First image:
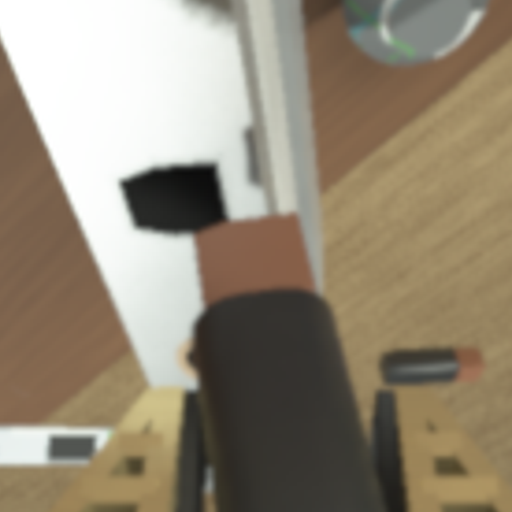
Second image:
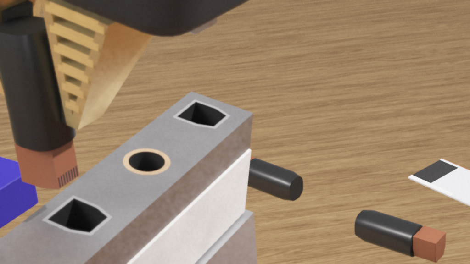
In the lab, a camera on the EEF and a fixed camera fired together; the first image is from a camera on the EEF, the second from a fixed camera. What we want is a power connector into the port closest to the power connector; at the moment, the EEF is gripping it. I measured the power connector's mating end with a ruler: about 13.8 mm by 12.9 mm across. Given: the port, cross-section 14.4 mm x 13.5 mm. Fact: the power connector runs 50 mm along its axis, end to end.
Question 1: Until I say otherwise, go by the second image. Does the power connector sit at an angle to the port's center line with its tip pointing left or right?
Right
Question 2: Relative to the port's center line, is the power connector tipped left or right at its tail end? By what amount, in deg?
Left, 8 deg
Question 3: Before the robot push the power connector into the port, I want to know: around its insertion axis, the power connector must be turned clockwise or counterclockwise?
Counterclockwise
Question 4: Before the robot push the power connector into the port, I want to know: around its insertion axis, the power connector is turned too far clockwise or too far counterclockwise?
Too far clockwise
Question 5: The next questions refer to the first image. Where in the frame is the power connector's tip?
(246, 252)
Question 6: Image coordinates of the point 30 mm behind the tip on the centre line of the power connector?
(283, 436)
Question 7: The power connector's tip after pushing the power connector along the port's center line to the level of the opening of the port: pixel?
(248, 198)
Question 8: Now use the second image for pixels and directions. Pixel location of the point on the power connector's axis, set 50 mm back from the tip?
(24, 26)
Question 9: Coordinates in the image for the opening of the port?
(79, 216)
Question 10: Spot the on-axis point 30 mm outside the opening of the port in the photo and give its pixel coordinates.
(79, 135)
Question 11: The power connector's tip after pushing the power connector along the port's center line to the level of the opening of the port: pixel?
(53, 204)
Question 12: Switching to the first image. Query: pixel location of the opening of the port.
(175, 201)
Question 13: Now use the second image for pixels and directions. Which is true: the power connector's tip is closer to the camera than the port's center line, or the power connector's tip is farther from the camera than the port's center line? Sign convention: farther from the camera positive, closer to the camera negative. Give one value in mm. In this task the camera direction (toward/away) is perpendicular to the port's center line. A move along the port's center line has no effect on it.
+7
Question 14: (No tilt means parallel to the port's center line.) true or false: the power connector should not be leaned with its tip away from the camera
false
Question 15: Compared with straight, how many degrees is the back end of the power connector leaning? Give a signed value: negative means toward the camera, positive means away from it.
+5°
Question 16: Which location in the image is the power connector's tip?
(52, 177)
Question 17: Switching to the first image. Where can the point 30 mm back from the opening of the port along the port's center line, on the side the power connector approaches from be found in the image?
(158, 375)
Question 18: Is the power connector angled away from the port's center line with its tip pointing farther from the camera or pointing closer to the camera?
Farther
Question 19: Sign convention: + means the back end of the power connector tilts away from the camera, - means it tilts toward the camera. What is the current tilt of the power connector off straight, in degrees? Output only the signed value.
-3
